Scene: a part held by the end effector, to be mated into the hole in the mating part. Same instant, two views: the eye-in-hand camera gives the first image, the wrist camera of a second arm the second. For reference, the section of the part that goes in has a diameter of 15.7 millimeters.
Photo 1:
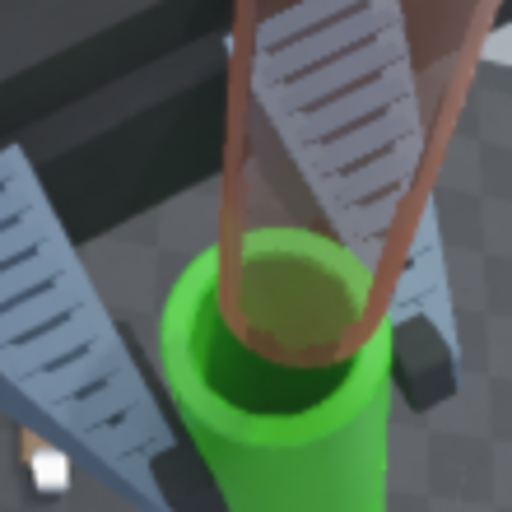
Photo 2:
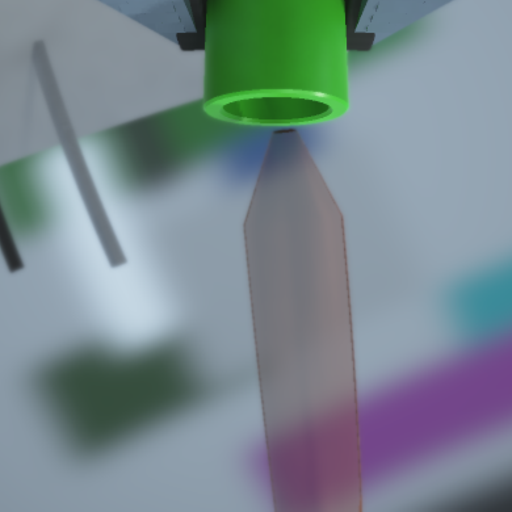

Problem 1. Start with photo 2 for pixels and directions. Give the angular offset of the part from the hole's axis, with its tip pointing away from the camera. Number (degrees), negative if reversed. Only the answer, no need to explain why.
-3

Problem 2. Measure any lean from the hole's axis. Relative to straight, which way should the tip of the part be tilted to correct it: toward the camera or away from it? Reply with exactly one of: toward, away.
away
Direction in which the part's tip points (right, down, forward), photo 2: [-0.09, -0.99, 0.09]
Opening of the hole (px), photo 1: [274, 334]
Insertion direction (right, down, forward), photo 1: [-0.06, 0.34, 0.94]

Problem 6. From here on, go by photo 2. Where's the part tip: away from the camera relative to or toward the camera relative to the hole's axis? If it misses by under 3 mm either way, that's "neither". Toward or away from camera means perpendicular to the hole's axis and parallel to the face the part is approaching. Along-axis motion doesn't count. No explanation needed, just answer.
neither

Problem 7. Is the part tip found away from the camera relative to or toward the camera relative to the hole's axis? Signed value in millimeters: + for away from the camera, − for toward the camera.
+1.6
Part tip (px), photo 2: [284, 131]
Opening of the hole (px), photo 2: [276, 111]
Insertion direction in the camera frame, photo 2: [0.00, -0.99, 0.14]
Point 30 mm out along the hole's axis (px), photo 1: [257, 218]

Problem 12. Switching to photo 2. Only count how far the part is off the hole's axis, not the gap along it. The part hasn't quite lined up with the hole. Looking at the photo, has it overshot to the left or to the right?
It has overshot to the right.

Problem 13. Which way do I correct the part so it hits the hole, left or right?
left
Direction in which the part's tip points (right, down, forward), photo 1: [-0.16, 0.34, 0.93]
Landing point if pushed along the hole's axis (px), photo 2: [284, 113]
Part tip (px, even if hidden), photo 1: [293, 332]
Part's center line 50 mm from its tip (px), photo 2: [311, 429]
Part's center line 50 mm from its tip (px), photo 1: [341, 106]
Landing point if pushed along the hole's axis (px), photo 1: [294, 341]
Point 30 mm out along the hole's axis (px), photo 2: [276, 306]

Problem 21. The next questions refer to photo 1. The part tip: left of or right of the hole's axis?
Right

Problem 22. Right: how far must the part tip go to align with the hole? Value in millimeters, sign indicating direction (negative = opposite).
-1.8
